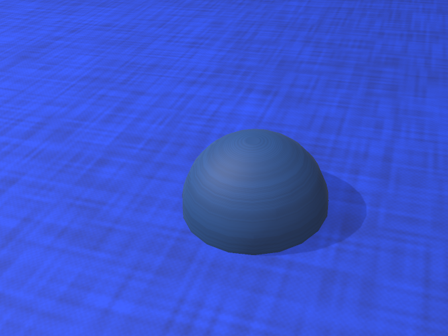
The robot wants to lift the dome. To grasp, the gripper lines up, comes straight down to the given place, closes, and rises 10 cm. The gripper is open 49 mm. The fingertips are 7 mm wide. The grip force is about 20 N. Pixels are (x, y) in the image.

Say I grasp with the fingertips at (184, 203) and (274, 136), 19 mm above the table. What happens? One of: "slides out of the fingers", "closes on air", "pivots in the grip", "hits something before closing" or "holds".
hits something before closing
